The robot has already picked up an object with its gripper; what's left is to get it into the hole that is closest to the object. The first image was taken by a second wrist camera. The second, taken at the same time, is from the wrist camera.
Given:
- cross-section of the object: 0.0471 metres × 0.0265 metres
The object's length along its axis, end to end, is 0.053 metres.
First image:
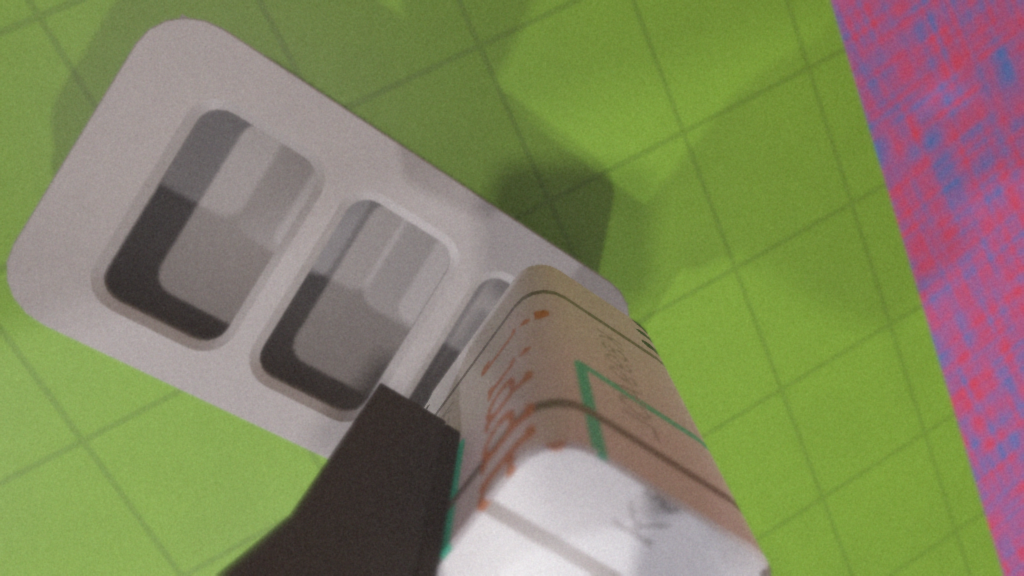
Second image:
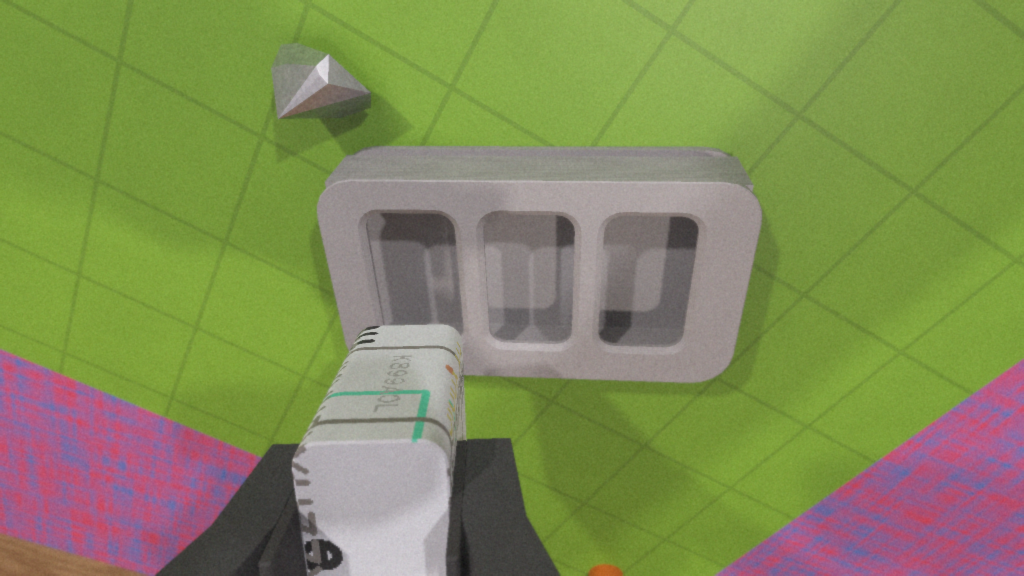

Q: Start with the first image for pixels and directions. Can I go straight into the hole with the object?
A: Not yet. Swing the object's tail end 14° right and 9° toward the top of the picture, pivoting on its leading end. Shift the object 3.4 mm right and 11.2 mm toward the bottom of the picture. Then push it straight in.
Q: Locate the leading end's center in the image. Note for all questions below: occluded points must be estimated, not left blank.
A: (517, 401)
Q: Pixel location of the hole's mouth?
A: (484, 379)
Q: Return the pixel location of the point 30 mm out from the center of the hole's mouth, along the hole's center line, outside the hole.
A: (512, 423)
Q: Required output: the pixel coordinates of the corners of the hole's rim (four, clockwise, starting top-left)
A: (489, 271), (577, 325), (479, 483), (386, 437)
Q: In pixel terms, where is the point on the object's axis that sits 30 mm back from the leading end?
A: (517, 515)
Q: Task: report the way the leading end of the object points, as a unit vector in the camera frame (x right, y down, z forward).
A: [0.01, -0.31, 0.95]
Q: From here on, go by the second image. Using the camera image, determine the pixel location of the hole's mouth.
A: (416, 283)
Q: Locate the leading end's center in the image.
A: (413, 409)
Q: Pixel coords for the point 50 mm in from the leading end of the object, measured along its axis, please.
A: (381, 544)
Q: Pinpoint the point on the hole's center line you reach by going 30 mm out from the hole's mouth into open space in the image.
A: (393, 342)
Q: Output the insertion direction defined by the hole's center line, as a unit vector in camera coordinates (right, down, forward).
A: [0.08, -0.55, 0.83]
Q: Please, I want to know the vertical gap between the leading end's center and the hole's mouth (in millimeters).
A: 47.8 mm
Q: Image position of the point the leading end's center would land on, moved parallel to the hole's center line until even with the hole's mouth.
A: (445, 303)
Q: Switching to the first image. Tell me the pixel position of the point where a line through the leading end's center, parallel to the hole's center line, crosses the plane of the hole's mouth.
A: (470, 337)
